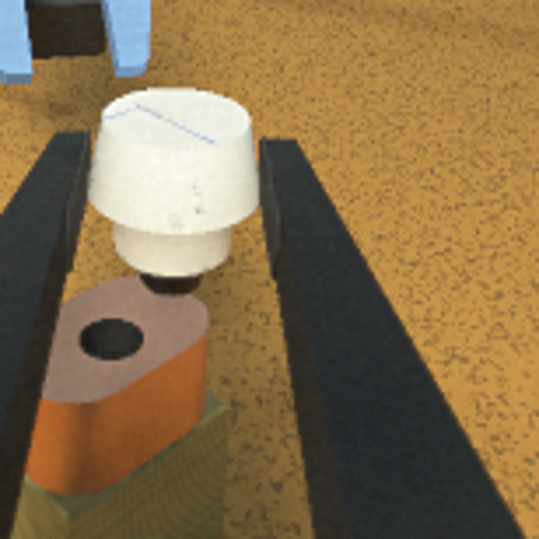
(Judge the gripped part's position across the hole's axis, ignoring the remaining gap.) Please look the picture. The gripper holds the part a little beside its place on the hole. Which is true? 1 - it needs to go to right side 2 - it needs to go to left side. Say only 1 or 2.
2

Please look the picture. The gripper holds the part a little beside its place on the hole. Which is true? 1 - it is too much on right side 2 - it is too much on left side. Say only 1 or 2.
1

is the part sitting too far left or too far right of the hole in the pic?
too far right

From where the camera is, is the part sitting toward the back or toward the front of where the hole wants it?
front

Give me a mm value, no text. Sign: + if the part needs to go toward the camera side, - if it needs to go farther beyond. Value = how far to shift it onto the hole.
-1.9
